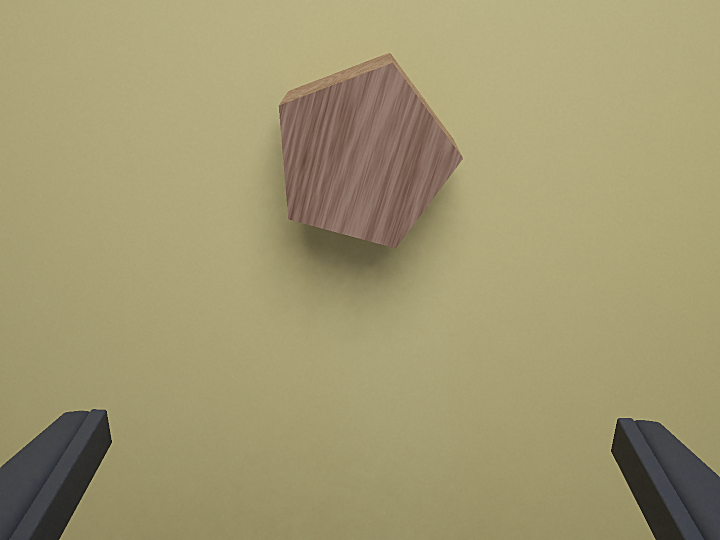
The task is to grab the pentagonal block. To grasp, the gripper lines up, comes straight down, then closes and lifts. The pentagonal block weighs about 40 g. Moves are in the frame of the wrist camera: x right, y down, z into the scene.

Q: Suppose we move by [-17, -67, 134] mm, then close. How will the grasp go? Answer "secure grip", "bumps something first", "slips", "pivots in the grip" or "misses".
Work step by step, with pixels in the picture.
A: Open fingertips: [203, 145] and [419, 148]
Their height above the table: 5 mm
Way in: a finger hits the pentagonal block at [426, 156].
Answer: bumps something first

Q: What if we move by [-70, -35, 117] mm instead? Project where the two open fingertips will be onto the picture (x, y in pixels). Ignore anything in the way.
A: [29, 234] and [262, 238]
